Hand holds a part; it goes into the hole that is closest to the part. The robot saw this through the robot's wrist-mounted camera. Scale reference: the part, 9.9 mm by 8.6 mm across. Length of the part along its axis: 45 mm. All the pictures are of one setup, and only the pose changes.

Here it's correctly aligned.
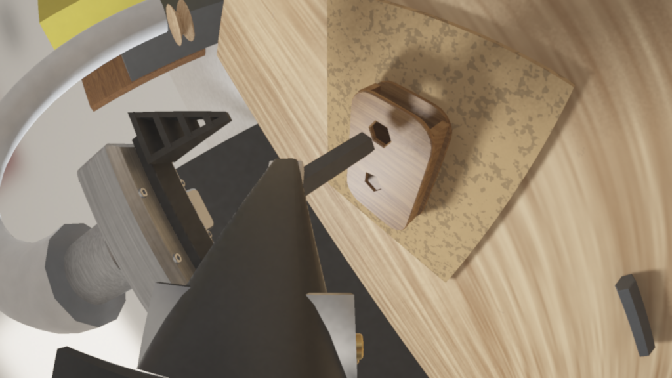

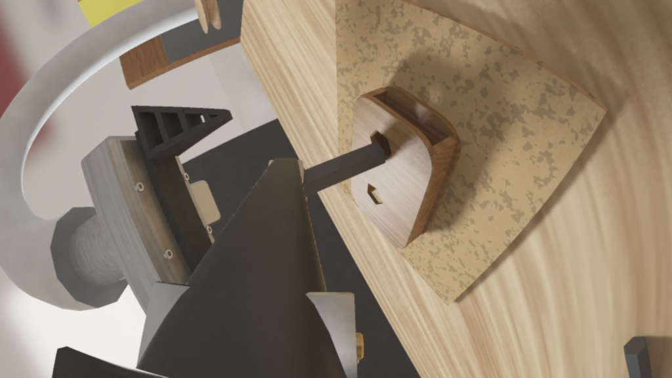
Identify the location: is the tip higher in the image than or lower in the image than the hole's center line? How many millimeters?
Lower, 2.2 mm

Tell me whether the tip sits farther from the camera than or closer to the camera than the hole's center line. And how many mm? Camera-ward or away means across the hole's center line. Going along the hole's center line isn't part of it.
Farther, 2.2 mm

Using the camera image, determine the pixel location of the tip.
[379, 152]

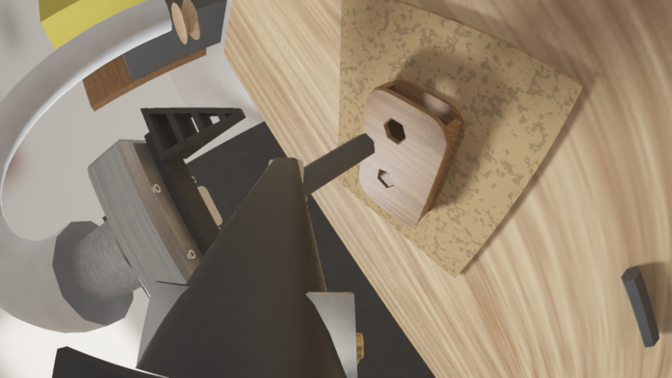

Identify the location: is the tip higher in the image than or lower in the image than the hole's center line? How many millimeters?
Higher, 1.8 mm

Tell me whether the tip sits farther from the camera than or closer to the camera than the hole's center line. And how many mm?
Farther, 0.9 mm

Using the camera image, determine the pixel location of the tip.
[367, 143]

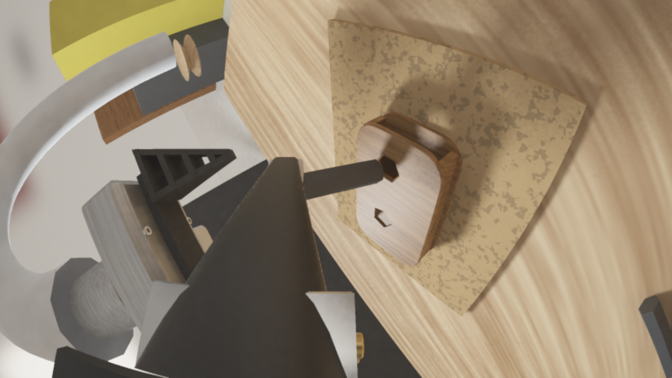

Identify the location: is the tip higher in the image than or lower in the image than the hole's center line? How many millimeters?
Higher, 1.4 mm

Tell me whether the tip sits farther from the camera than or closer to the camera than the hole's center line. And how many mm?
Farther, 1.0 mm

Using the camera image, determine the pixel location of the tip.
[377, 171]

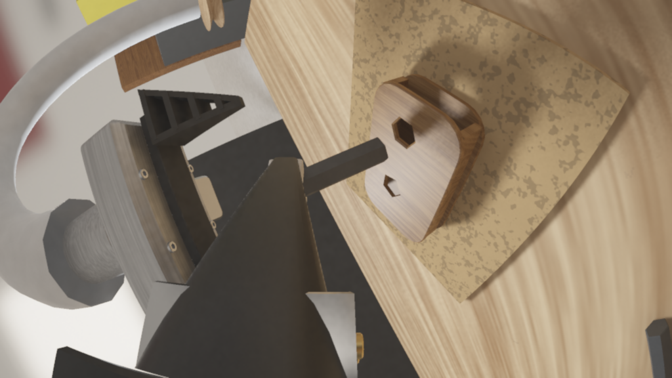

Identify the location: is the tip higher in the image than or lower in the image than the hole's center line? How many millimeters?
Lower, 1.9 mm

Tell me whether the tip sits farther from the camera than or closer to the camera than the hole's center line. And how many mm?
Farther, 4.7 mm

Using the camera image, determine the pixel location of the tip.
[381, 149]
